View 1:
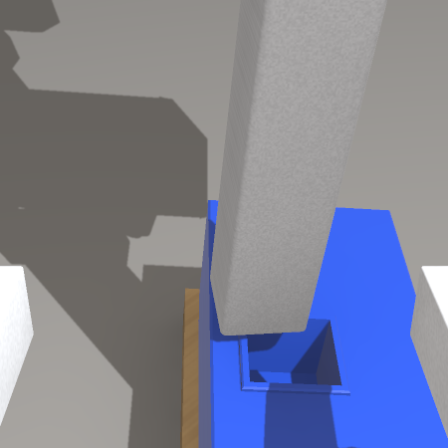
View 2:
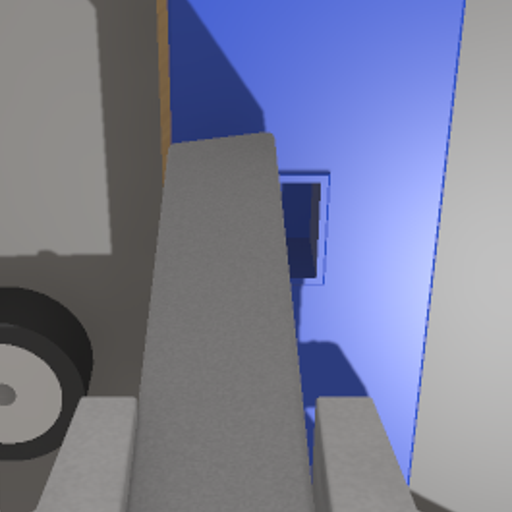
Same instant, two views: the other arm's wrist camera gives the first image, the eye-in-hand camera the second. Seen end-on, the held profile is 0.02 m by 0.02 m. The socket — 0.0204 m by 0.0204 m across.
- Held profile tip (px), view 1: [256, 301]
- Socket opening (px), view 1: [291, 349]
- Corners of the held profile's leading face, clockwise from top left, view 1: [209, 273], [288, 270], [307, 331], [221, 336]
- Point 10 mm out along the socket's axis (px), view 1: [298, 318]
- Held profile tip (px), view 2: [227, 187]
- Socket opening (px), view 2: [267, 231]
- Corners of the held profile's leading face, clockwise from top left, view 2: [166, 144], [274, 130], [284, 228], [183, 240]
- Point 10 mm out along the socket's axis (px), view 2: [269, 252]
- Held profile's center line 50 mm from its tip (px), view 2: [227, 323]
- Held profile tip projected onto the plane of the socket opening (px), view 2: [227, 179]
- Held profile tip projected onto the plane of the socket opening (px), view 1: [254, 314]

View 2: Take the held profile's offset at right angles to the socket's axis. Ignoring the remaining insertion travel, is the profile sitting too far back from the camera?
No.

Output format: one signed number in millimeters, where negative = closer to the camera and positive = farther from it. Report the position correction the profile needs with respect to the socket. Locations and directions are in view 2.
11.2

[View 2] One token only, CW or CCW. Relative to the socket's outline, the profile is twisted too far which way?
CCW

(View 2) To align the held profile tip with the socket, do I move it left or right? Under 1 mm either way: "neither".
Right

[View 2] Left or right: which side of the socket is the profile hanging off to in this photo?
left

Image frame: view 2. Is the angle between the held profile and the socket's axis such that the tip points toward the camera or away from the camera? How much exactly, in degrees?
Toward, 3°

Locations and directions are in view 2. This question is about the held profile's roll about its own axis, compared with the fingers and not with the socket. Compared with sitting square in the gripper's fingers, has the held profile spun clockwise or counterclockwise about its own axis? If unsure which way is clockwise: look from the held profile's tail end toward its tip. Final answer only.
Counterclockwise

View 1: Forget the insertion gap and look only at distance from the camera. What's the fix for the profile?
Move it toward the camera.

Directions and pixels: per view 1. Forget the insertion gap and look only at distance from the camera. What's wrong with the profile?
Too far from the camera.
